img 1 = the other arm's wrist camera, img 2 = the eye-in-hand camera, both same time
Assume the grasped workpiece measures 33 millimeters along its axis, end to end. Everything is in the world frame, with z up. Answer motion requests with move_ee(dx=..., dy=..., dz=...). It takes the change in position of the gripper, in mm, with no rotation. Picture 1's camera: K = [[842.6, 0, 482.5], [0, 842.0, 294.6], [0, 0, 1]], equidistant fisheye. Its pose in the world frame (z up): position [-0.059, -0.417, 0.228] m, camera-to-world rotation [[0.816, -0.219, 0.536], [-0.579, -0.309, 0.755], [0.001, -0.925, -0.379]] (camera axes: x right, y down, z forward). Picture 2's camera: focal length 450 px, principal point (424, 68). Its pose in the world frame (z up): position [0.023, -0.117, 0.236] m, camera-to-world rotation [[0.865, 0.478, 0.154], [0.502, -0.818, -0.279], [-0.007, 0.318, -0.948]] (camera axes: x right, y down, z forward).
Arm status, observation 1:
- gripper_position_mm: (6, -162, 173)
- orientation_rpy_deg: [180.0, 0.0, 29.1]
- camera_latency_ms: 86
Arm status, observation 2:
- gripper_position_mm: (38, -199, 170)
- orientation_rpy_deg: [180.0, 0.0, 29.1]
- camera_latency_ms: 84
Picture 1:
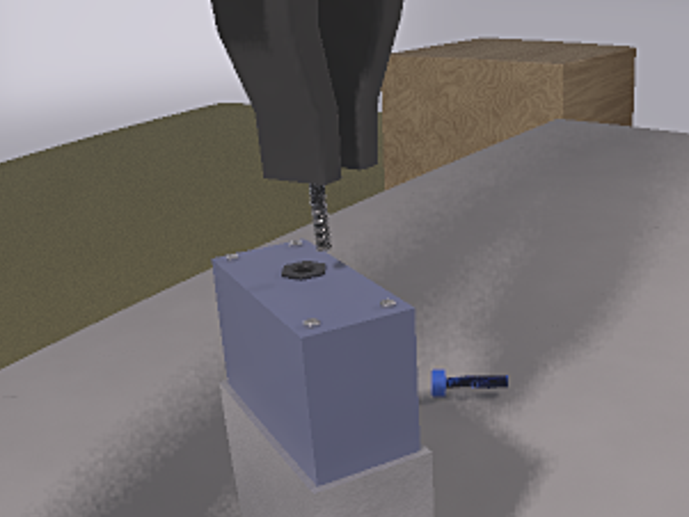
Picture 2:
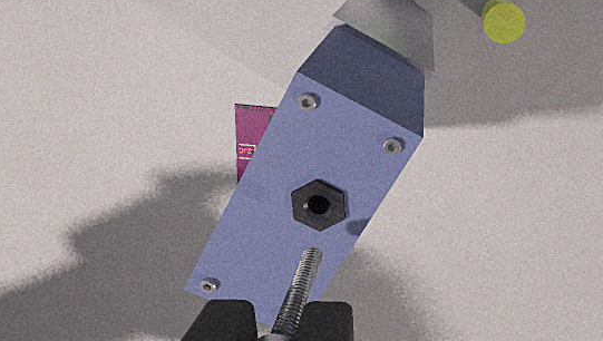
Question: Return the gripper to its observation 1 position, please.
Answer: move_ee(dx=-32, dy=37, dz=3)
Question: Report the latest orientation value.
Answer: [180.0, 0.0, 29.1]
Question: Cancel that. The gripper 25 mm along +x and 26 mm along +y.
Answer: move_ee(dx=25, dy=26, dz=0)
